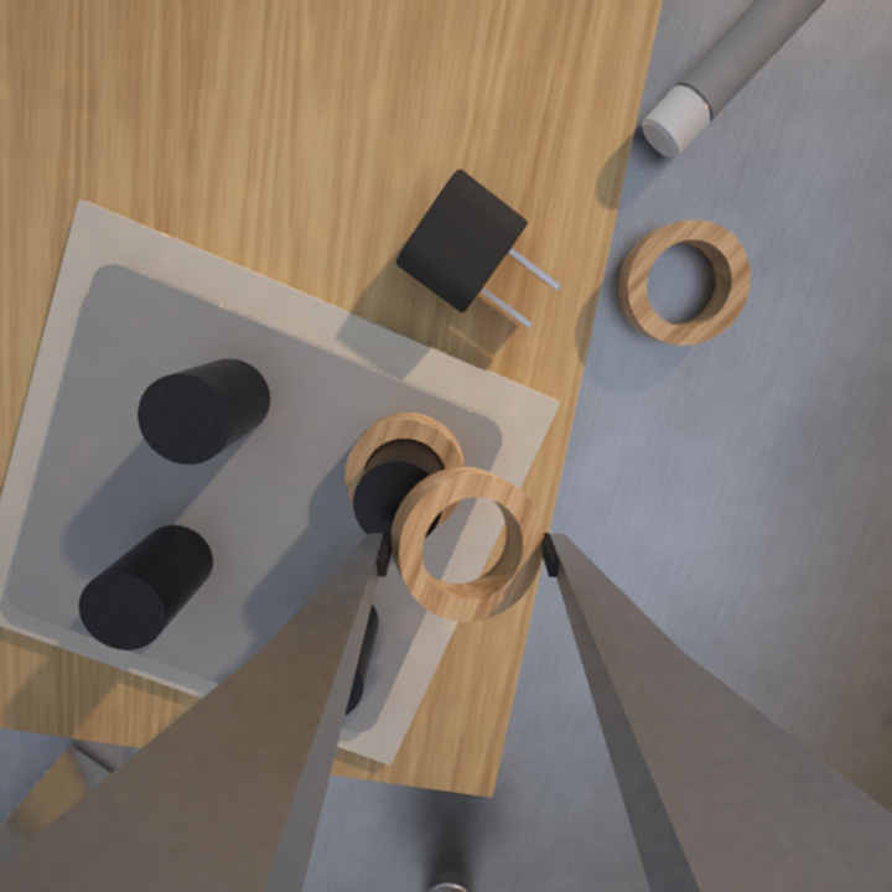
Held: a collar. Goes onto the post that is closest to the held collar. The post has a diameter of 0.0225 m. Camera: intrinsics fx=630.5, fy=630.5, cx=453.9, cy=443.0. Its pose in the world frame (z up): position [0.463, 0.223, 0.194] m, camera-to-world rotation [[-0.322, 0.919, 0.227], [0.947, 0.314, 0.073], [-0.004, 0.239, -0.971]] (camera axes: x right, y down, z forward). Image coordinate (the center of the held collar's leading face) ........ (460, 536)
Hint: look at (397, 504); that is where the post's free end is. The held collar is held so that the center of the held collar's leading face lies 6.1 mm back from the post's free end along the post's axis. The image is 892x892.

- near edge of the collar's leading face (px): (466, 466)
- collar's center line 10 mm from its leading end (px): (471, 547)
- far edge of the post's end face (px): (393, 546)
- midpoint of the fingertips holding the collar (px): (466, 540)
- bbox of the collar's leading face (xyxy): [390, 466, 525, 603]
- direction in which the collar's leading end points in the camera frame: [-0.26, -0.11, 0.96]
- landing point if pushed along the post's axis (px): (460, 526)
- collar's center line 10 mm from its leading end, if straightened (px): (460, 552)
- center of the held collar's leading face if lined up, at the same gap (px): (395, 513)
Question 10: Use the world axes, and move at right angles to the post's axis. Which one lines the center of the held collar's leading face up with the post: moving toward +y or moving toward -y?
-y
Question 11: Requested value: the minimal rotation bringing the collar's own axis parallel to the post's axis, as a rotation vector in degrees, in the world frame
[12, 12, 0]
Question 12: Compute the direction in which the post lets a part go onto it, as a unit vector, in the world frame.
[0.00, 0.00, -1.00]
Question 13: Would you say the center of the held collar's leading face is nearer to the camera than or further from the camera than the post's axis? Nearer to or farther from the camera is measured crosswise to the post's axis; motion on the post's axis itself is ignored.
further
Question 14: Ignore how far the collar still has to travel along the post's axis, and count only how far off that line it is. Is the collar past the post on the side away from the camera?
Yes
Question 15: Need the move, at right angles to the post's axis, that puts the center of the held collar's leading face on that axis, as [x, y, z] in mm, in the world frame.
[-0.5, -16.7, 0.0]
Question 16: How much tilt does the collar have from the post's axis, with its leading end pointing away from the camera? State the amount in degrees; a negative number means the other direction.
9
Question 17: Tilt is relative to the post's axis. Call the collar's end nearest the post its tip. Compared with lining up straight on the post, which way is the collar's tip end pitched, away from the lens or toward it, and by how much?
Away from the lens, 9°
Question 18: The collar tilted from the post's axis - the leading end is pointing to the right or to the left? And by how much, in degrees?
14° left
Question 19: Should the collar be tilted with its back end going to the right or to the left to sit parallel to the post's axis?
left
